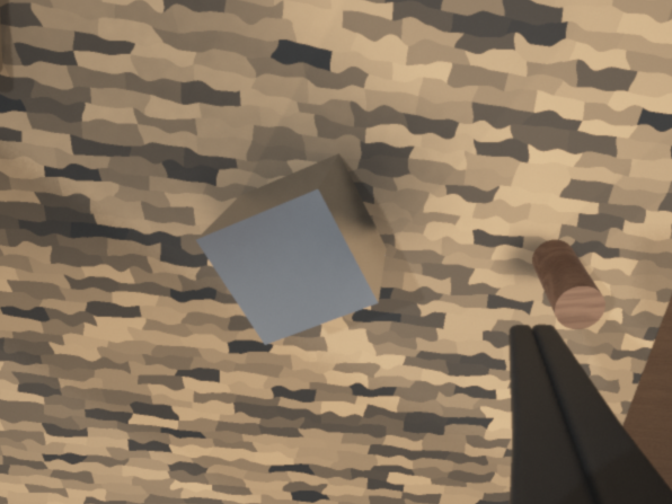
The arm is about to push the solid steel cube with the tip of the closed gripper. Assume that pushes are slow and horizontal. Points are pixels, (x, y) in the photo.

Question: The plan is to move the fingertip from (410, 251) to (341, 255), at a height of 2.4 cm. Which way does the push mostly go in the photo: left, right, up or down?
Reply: left

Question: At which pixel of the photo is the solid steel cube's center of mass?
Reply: (303, 244)

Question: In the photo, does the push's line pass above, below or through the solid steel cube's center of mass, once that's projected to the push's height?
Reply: Below it

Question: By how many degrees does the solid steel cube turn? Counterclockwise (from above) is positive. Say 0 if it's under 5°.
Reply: -17
